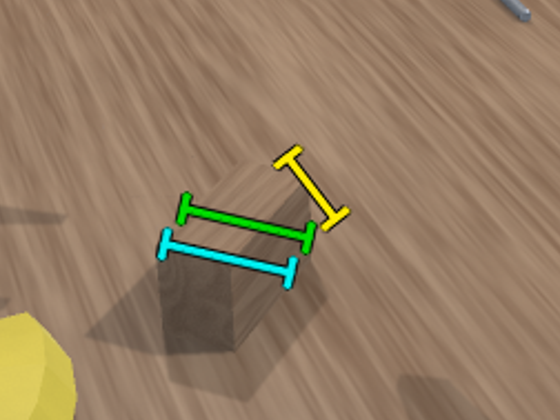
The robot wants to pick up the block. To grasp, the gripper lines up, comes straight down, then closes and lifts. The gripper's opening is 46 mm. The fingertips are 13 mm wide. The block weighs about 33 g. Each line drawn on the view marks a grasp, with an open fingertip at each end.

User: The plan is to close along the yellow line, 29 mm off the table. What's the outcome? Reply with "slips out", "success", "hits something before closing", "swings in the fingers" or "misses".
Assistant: slips out
